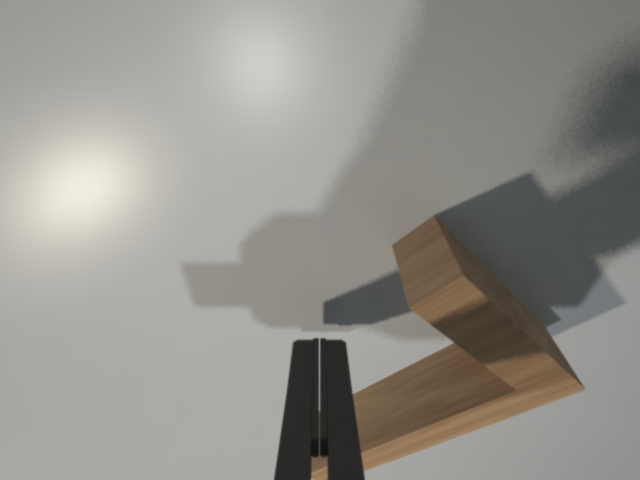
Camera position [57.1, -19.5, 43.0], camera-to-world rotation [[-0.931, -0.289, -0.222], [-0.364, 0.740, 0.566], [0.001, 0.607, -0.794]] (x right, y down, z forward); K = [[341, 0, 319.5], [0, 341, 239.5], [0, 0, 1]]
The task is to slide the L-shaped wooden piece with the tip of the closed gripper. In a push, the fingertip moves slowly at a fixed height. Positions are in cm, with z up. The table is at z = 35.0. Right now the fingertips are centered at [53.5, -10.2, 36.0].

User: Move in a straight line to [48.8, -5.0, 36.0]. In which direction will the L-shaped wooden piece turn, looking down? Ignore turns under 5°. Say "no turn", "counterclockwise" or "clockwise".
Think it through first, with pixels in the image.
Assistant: The push goes from [319, 348] to [373, 434].
In the image, it goes mostly down.
The center of mass is at [430, 380]. Projected to the push's height, it's at [429, 375].
The push's line passes left of the center of mass.
Pushing down, left of the center of mass, turns it counterclockwise.
Answer: counterclockwise
